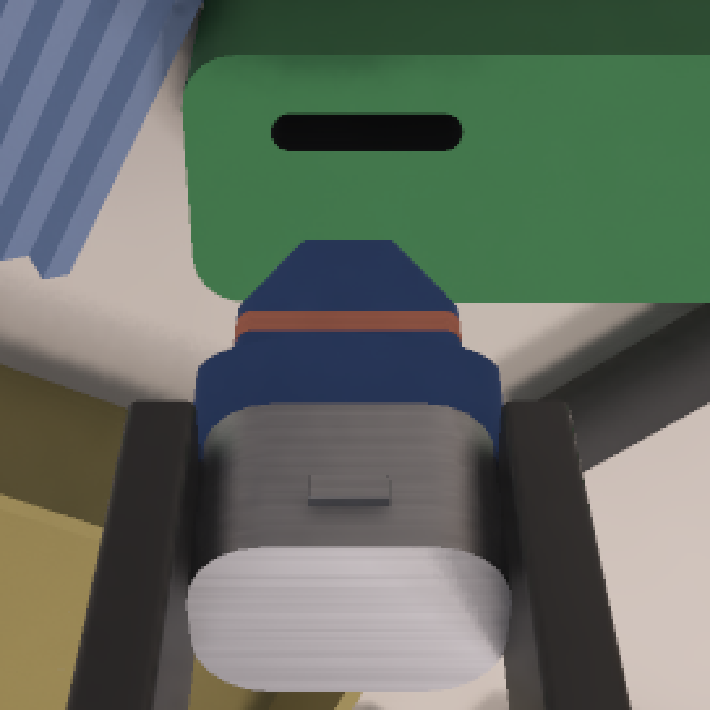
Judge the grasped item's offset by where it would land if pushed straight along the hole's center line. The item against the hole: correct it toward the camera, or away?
toward the camera
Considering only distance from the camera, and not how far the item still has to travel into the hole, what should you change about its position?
Move it closer to the camera
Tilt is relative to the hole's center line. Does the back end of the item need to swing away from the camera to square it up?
No
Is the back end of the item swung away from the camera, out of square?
Yes
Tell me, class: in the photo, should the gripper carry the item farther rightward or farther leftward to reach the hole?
It should carry it farther rightward.
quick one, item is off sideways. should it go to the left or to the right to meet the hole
to the right
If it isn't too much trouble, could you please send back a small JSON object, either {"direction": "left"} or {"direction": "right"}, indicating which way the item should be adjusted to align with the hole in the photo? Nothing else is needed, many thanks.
{"direction": "right"}
